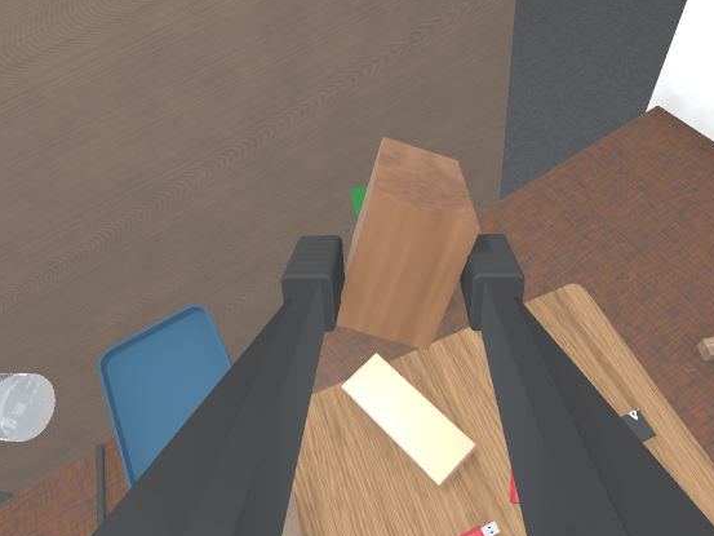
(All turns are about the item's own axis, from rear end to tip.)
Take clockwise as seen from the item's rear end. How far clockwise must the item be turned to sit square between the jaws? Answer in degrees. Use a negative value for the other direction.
-18
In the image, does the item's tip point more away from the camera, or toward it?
away
